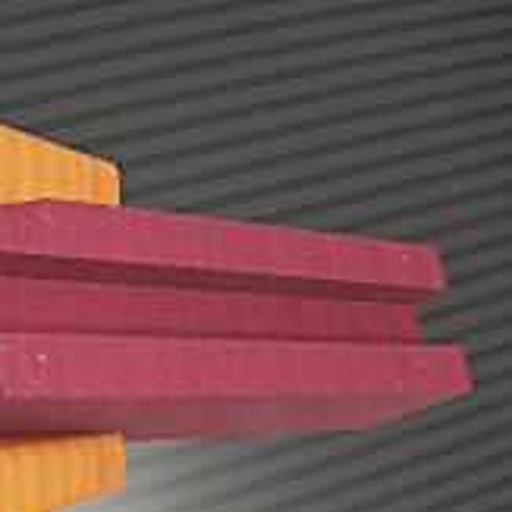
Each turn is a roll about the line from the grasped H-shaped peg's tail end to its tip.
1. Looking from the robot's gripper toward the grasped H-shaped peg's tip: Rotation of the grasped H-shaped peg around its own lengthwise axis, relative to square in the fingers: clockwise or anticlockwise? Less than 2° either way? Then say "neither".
Anticlockwise
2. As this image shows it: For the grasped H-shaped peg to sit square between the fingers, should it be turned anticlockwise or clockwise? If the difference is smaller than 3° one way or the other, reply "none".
Clockwise
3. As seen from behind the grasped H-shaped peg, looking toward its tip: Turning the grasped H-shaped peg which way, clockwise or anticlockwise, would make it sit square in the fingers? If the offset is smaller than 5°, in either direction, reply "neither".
Clockwise
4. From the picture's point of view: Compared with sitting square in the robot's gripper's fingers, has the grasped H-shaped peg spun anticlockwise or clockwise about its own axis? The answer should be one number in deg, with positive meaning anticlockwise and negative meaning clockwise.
+17.7
